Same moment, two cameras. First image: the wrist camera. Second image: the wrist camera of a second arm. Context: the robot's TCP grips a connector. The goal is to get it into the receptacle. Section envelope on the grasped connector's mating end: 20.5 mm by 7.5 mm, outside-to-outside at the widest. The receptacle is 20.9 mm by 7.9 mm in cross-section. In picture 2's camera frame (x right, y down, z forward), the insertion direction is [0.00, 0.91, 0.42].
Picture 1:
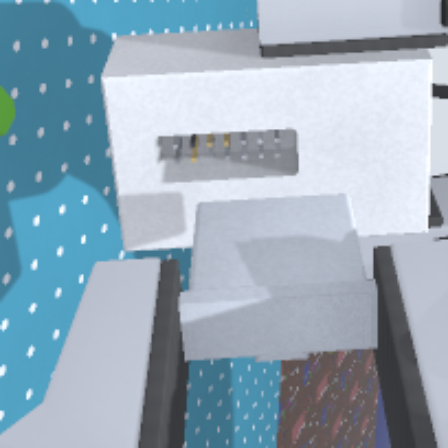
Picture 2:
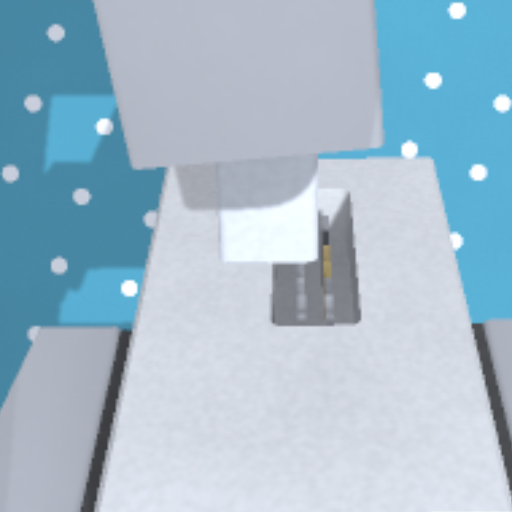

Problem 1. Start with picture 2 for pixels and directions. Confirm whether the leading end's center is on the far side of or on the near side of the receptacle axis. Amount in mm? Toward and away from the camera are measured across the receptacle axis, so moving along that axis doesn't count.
Near side, 6 mm

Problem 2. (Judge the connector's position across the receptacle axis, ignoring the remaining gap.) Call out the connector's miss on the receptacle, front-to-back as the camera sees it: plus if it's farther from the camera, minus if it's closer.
-6 mm

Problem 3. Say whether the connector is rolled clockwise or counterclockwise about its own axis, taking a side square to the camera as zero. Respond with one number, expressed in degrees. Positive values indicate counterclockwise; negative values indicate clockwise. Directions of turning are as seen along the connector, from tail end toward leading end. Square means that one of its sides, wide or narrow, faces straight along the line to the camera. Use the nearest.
-2
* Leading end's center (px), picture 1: (274, 220)
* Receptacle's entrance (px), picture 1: (226, 156)
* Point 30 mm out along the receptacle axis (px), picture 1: (221, 294)
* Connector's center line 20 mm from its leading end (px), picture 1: (280, 324)
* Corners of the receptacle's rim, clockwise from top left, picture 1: (152, 136), (297, 128), (299, 175), (157, 183)
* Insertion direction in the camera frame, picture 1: [-0.05, -0.36, 0.93]
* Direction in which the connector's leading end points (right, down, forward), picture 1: [-0.05, -0.36, 0.93]
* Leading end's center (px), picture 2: (271, 189)
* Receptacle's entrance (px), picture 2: (314, 250)
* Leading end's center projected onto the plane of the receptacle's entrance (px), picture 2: (274, 295)
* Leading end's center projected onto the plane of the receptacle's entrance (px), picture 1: (271, 175)
